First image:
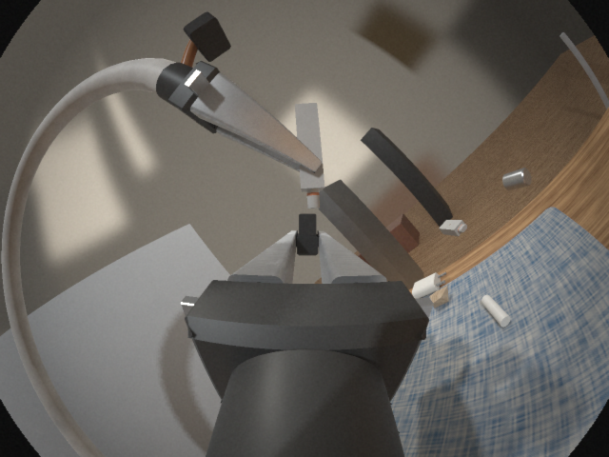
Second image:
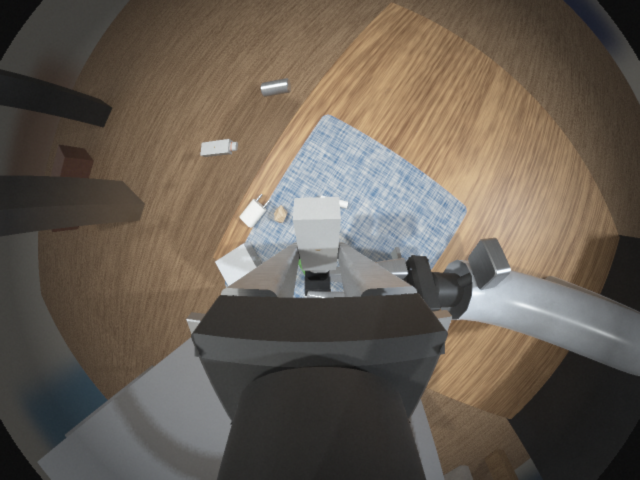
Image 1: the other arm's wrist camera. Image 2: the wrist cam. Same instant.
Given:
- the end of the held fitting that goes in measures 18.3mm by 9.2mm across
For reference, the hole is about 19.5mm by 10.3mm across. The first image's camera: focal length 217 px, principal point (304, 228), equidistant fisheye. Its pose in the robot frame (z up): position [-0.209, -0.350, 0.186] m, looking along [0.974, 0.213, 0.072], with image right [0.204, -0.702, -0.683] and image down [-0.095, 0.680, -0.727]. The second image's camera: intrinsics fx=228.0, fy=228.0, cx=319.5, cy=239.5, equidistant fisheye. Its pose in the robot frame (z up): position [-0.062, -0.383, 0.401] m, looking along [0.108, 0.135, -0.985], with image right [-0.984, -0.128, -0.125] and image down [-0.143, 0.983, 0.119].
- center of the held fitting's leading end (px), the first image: (313, 208)
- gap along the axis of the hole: 5 mm
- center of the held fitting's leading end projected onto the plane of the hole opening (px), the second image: (319, 270)
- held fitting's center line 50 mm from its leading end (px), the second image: (318, 237)
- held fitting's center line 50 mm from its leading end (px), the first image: (308, 145)
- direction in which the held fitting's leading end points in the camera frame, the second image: [0.02, 0.54, 0.84]
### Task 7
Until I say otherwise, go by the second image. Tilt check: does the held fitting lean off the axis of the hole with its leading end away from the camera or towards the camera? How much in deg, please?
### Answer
away, 4.4°
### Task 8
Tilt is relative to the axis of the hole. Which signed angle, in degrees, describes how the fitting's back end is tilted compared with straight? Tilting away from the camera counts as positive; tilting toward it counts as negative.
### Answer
-4.4°
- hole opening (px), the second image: (317, 275)
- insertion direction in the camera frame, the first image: [0.00, 1.00, 0.10]
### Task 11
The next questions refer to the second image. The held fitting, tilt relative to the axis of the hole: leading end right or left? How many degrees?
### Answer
right, 1.1°
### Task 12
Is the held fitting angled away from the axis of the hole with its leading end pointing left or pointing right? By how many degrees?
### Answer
right, 1.1°
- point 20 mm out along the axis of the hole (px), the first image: (307, 188)
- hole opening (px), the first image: (307, 213)
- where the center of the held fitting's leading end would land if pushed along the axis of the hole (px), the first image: (313, 214)
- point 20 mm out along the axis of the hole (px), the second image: (317, 263)
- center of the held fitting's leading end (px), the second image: (319, 268)
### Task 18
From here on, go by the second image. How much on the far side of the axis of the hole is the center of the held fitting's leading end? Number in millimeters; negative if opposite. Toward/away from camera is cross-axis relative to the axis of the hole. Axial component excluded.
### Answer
5
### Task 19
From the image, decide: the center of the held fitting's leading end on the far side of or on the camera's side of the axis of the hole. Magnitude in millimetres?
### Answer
far side, 5 mm
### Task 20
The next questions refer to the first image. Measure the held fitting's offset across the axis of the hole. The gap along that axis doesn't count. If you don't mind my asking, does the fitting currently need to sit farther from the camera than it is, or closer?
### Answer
farther
